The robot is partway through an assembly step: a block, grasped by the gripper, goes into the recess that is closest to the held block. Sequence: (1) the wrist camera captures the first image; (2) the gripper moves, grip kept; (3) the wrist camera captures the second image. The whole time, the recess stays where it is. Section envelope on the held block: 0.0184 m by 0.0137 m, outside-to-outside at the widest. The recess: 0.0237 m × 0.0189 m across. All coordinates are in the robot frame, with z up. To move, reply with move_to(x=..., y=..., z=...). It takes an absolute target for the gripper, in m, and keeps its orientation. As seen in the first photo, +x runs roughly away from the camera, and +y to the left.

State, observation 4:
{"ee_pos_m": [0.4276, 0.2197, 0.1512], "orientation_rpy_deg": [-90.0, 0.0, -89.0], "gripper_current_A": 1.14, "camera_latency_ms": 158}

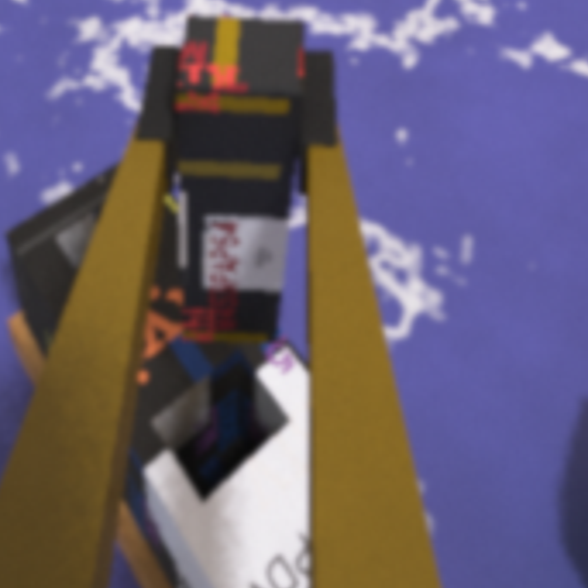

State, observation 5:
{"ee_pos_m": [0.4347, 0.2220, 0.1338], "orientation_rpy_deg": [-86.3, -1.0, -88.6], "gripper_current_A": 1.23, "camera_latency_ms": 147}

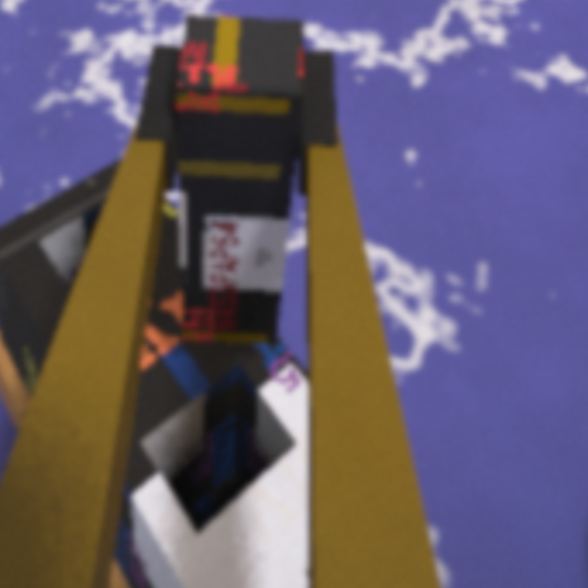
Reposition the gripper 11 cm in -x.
move_to(x=0.3247, y=0.2220, z=0.1338)

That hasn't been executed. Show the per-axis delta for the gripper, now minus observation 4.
[0.0071, 0.0023, -0.0174]

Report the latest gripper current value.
1.23 A
